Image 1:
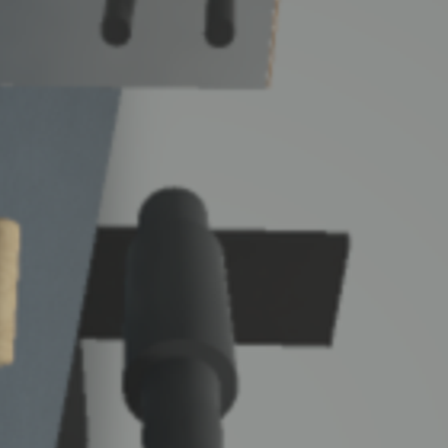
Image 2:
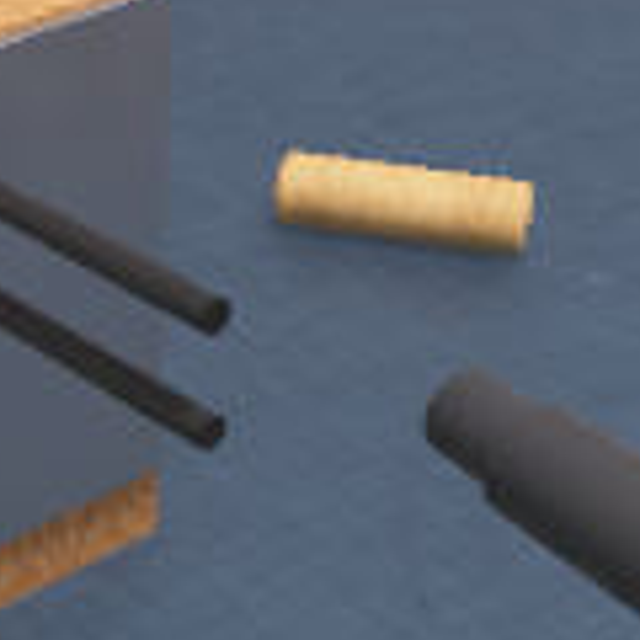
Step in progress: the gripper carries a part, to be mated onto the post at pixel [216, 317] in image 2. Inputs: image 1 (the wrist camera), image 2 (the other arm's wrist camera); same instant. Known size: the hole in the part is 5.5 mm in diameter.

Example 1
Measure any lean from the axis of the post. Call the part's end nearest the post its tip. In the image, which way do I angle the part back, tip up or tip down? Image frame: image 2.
Tip down
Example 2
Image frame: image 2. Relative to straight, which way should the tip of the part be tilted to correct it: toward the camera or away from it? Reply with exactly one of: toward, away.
toward
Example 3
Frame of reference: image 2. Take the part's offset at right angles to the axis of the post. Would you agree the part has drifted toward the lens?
No
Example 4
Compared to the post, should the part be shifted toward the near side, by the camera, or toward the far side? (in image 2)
Toward the near side, 15 mm.
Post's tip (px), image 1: x=219, y=33
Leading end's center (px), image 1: x=172, y=219
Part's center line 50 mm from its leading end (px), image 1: x=181, y=410
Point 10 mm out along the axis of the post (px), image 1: x=218, y=67
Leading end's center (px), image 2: x=460, y=410
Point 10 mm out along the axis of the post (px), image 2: x=271, y=347
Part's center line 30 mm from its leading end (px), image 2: x=617, y=519
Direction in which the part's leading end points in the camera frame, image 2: [-0.45, -0.53, 0.72]
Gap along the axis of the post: 29 mm
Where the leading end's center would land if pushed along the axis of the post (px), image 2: x=294, y=322
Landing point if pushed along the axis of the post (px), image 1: x=180, y=112
